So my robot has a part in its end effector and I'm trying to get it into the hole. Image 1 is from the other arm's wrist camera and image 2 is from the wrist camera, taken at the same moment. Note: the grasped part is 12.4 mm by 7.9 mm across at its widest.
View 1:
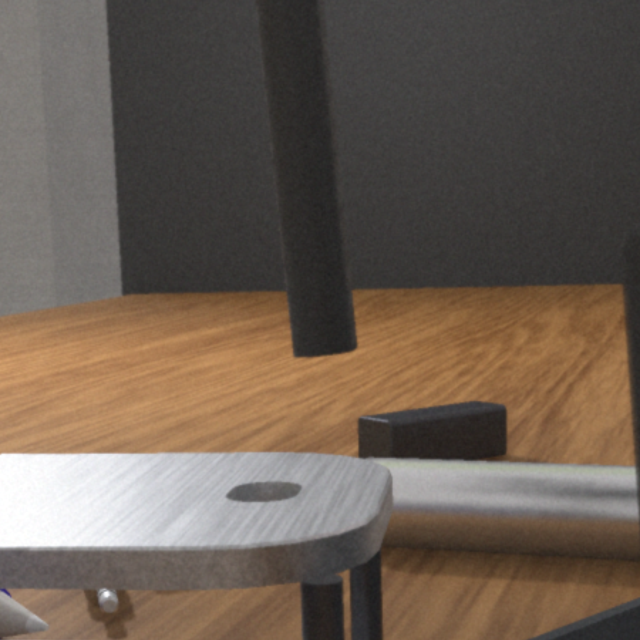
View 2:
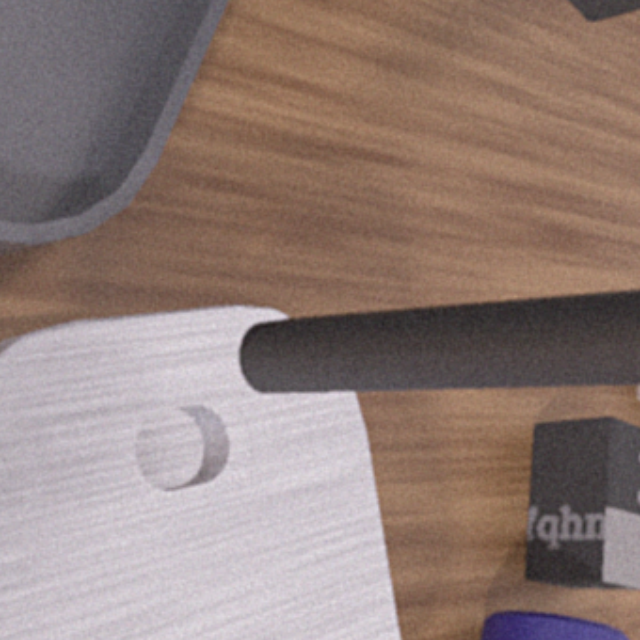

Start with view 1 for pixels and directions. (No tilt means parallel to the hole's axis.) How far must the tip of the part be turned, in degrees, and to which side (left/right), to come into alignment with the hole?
4 degrees, left
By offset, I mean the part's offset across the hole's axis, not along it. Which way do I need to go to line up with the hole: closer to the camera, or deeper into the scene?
Deeper into the scene.
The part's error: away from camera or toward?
Toward the camera.
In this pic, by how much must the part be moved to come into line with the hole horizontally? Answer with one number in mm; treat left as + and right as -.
+9 mm
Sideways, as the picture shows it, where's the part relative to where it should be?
Too far right
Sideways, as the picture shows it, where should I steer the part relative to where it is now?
Further left
